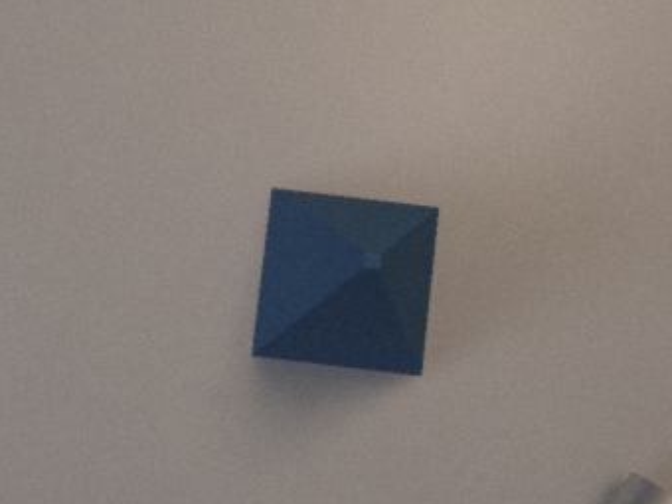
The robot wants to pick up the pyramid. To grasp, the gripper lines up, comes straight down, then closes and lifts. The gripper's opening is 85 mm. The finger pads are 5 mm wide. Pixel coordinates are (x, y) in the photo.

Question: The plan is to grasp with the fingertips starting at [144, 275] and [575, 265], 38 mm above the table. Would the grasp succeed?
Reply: Yes
